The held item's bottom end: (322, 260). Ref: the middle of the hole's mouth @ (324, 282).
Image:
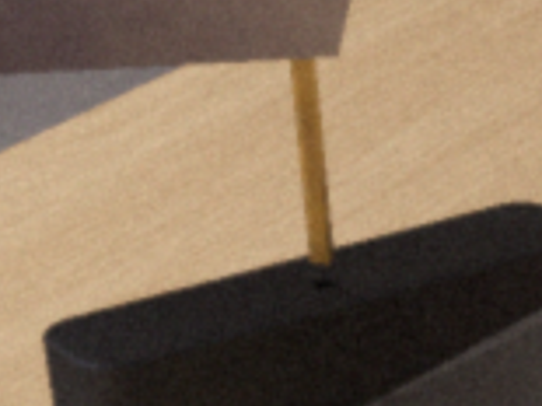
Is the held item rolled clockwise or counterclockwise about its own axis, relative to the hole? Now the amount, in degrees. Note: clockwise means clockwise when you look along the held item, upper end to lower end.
Hard to tell from this view: somewhere between 9° clockwise and 55° counterclockwise. A closer look or another angle would help.
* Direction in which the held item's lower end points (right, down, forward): [0.03, 0.90, 0.43]
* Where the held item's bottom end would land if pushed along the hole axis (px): (324, 283)
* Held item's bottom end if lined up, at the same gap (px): (322, 260)
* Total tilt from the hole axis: 0°
